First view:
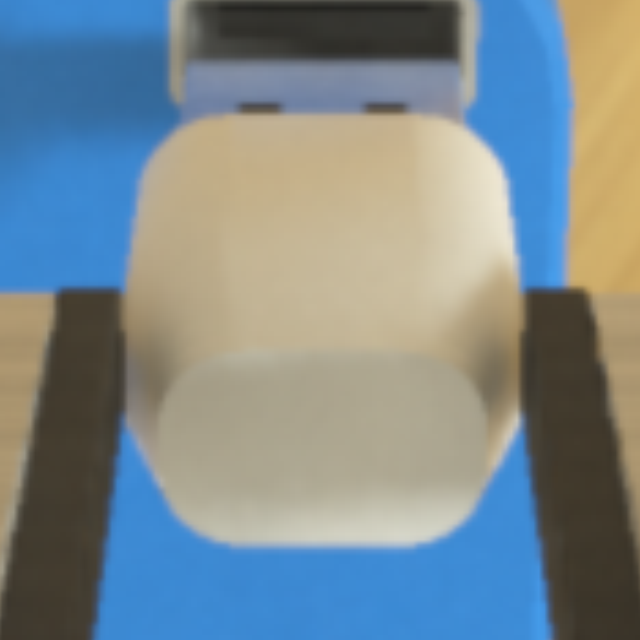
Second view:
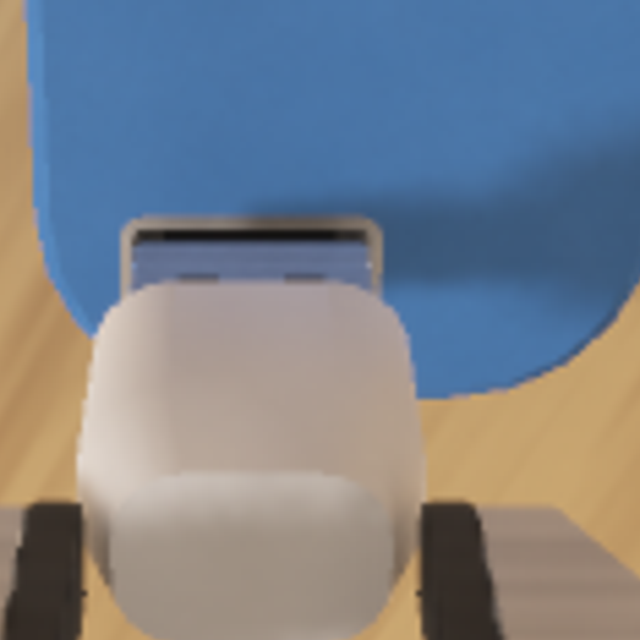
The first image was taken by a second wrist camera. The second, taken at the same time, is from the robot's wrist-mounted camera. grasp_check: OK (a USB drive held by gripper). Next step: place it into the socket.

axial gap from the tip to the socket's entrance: 4.2 mm
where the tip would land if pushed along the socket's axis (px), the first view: (323, 71)
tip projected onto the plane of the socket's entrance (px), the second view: (251, 254)
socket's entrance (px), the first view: (323, 49)
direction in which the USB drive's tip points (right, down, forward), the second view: [0.00, -0.45, 0.89]
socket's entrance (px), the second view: (251, 273)
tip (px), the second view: (251, 283)
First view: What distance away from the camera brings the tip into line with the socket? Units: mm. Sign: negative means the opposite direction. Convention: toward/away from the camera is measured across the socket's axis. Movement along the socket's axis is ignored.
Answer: -1.1
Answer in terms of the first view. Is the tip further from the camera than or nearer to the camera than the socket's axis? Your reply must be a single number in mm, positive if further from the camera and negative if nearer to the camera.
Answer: 1.1
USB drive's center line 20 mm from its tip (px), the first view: (322, 314)
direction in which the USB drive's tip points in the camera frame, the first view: [0.00, -0.45, 0.89]
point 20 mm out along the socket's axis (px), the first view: (321, 240)
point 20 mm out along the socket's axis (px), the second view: (252, 433)
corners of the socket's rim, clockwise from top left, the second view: (131, 228), (370, 228), (368, 318), (134, 318)
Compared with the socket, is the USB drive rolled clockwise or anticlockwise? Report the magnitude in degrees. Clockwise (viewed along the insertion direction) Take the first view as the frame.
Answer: 0°
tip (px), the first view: (322, 107)
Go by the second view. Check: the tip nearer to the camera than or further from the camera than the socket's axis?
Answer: nearer
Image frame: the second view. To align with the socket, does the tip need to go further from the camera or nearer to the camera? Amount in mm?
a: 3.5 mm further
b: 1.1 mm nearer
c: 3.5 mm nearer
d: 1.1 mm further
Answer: d
